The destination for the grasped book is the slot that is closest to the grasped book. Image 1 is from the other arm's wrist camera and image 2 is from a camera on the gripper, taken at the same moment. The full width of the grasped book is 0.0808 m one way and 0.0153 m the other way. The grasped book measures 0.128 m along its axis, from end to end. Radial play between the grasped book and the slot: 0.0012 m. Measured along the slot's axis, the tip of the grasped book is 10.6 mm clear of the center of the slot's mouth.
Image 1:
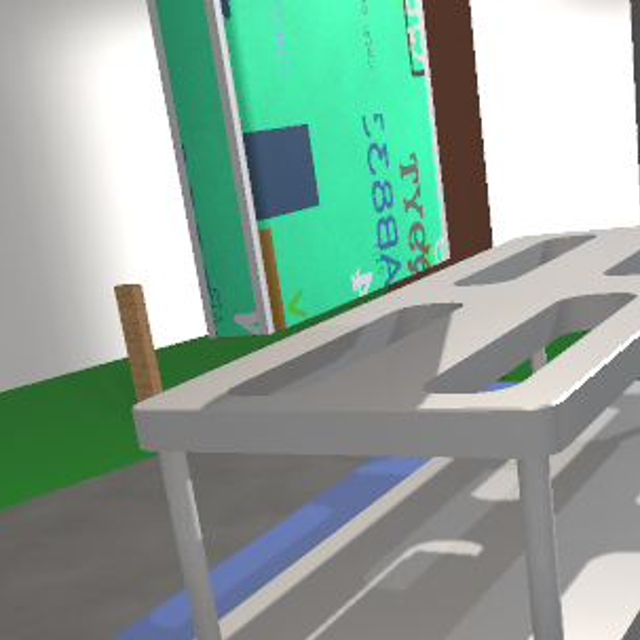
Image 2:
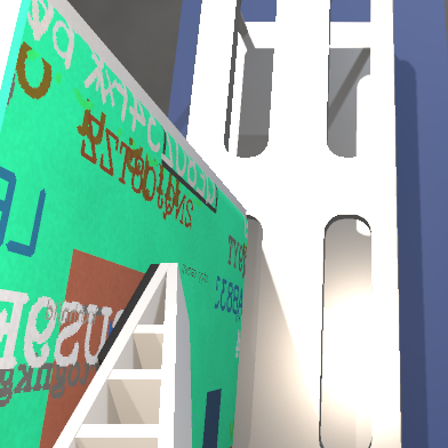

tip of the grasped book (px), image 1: (343, 293)
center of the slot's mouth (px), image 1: (358, 343)
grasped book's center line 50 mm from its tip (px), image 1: (306, 36)
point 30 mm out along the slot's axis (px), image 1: (338, 197)
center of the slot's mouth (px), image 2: (231, 329)
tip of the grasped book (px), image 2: (218, 328)
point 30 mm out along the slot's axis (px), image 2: (207, 325)
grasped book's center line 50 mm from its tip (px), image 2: (163, 320)
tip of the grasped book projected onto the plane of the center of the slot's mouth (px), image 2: (225, 329)
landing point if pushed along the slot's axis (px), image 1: (350, 343)
